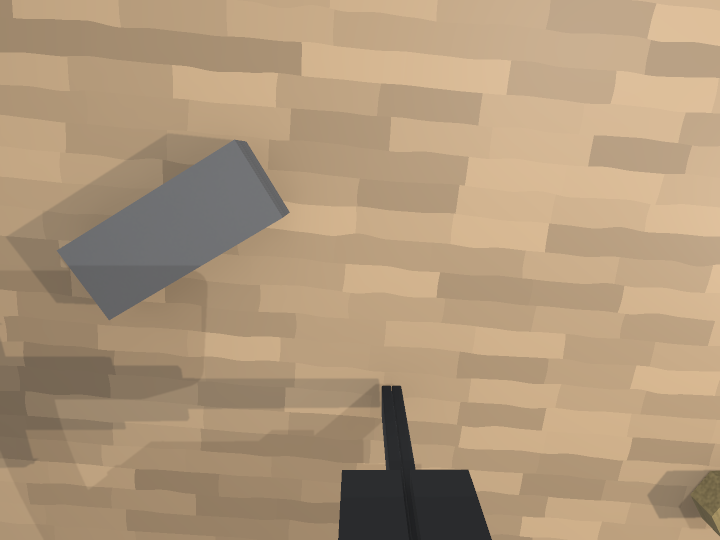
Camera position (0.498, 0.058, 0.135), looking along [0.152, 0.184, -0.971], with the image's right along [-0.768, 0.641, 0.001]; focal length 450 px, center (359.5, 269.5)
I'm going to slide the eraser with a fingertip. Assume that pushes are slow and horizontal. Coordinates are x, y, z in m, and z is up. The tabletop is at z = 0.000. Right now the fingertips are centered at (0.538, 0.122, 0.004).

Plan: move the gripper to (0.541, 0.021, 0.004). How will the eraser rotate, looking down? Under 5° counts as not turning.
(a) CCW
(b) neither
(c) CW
a
